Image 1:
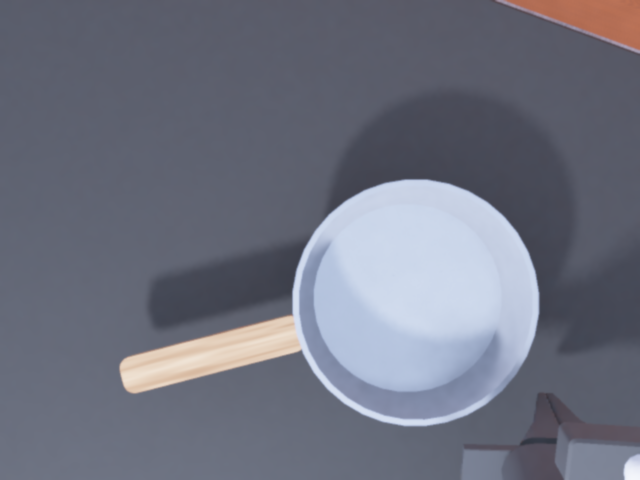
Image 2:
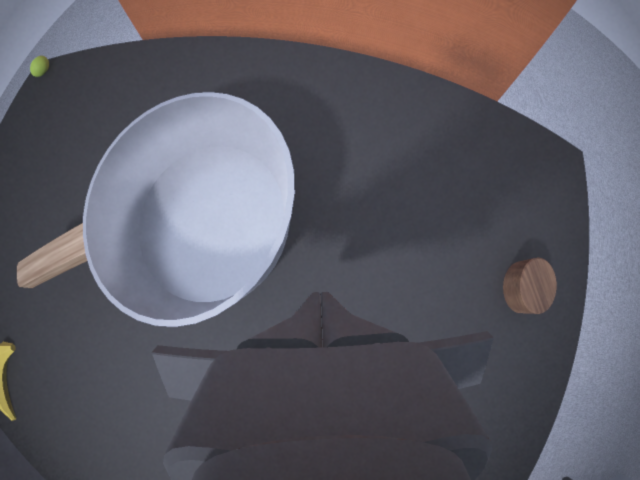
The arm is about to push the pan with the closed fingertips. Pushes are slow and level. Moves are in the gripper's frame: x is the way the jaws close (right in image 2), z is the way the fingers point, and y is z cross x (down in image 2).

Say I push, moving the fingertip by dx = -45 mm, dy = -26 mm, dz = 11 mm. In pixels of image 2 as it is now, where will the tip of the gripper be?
[243, 250]

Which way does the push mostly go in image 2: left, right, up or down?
left

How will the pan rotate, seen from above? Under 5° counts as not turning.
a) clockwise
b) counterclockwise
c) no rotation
c
